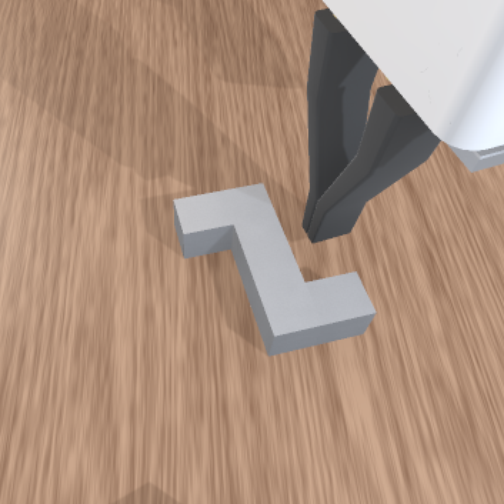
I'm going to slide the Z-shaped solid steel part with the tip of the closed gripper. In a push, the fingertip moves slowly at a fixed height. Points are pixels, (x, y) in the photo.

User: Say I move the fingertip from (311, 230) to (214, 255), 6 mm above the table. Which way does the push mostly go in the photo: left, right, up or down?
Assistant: left

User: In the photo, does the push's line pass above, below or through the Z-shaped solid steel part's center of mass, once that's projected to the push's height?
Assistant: Above it

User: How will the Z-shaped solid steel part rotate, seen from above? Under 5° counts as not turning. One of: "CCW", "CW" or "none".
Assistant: CCW
